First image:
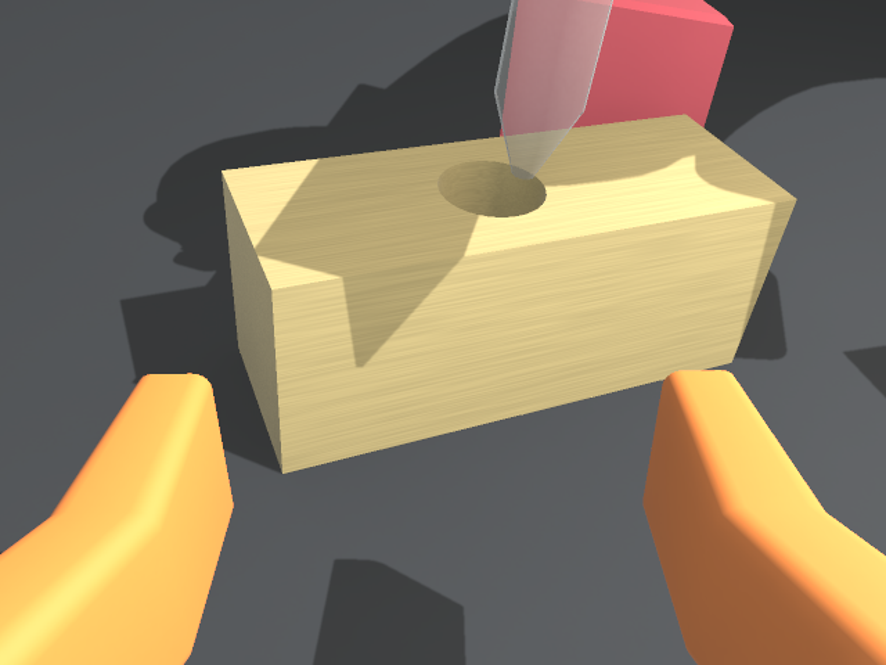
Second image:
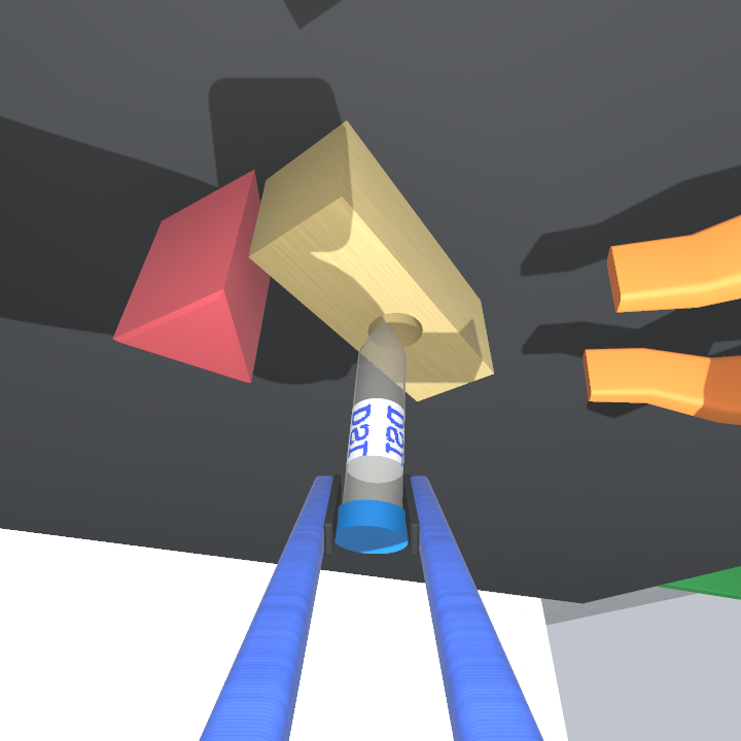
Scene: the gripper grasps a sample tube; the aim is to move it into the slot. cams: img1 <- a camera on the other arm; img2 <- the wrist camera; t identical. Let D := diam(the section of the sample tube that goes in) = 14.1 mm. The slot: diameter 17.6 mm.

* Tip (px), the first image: [522, 174]
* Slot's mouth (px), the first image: [492, 187]
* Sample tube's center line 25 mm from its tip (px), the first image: [558, 17]
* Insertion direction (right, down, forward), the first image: [-0.08, 0.76, 0.64]
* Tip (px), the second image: [384, 326]
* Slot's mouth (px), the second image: [395, 331]
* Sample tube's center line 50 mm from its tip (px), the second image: [374, 470]
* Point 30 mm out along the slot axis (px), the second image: [398, 411]
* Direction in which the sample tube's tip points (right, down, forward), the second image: [0.07, -0.77, 0.64]
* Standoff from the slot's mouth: 0.13 cm
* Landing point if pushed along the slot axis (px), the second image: [384, 322]
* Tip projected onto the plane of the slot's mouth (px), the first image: [521, 181]
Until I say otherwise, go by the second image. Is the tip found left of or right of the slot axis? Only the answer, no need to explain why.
Left
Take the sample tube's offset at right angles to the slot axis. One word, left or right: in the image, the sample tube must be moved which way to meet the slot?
right
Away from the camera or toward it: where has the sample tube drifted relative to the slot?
Toward it
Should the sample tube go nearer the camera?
No
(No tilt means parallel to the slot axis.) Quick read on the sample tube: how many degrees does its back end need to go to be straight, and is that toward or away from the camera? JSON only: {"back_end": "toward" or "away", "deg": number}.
{"back_end": "away", "deg": 3.3}
